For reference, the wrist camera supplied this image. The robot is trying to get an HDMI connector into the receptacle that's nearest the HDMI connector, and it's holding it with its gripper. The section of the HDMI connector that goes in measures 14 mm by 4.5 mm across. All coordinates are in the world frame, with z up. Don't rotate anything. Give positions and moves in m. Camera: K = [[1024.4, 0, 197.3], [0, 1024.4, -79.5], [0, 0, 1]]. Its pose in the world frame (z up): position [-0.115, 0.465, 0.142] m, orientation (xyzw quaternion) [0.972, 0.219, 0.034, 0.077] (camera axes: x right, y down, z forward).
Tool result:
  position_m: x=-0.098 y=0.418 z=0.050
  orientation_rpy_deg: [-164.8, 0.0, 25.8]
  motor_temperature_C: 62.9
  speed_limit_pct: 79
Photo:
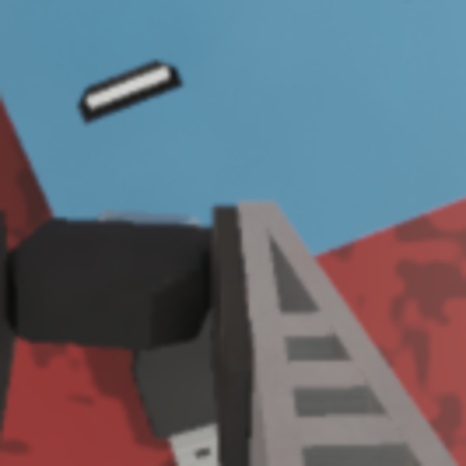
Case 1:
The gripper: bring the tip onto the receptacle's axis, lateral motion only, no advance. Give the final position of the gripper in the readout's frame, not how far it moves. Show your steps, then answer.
Now at x=-0.098 y=0.418 z=0.050
Move by x=-0.006 y=0.006 z=0.000
x: -0.098 - 0.006 = -0.104
y: 0.418 + 0.006 = 0.424
z: 0.050 + 0.000 = 0.050
Answer: x=-0.104 y=0.424 z=0.050

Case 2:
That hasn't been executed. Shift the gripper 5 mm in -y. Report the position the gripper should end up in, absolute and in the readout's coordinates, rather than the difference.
x=-0.098 y=0.413 z=0.050
